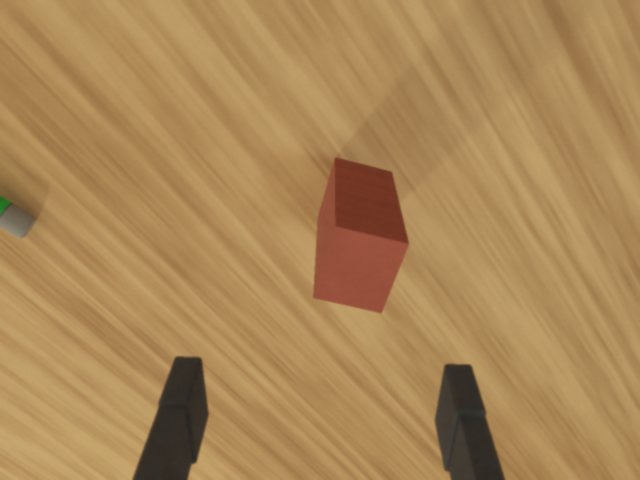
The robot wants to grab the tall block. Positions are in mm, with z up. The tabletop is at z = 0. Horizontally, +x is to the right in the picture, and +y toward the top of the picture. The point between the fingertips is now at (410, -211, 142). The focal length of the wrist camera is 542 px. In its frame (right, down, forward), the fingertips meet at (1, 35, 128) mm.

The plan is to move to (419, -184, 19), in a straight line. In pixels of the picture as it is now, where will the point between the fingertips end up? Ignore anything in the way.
(351, 120)

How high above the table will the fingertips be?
19 mm

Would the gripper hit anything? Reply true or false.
false
